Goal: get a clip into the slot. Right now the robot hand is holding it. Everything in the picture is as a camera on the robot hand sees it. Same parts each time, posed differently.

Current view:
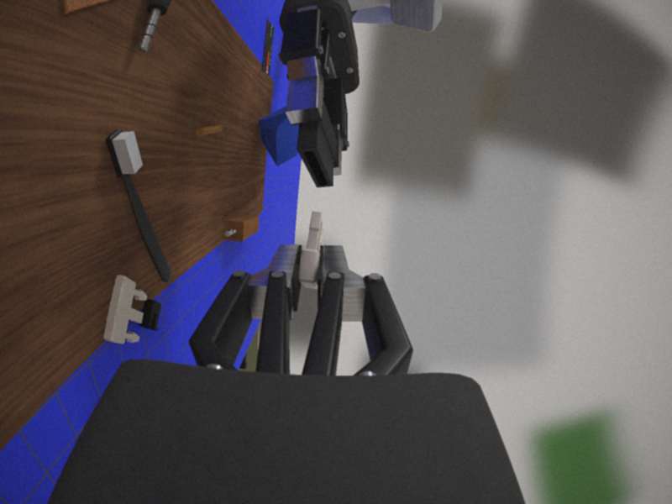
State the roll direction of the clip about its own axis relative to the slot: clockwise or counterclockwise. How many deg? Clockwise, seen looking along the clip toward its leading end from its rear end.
13° clockwise
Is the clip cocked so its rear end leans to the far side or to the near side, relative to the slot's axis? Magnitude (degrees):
7° to the far side
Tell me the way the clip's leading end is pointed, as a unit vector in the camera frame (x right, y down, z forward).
[0.13, -0.97, 0.19]

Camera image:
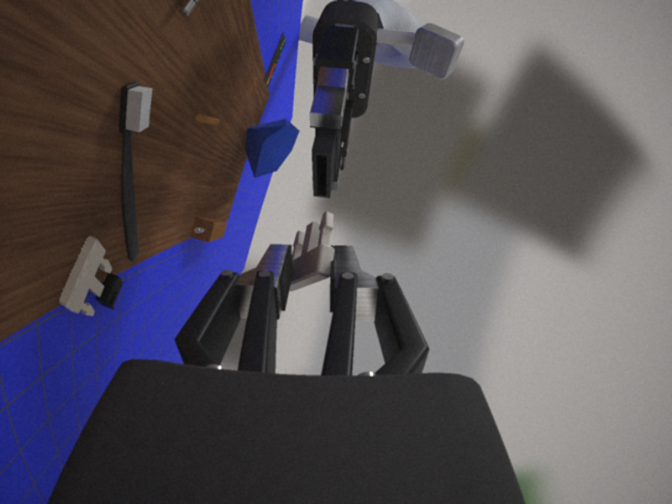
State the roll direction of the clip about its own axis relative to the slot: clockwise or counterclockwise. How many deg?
32° clockwise
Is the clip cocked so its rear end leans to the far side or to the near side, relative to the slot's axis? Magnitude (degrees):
1° to the far side
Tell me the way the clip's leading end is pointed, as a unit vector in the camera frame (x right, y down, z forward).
[0.13, -0.91, 0.40]
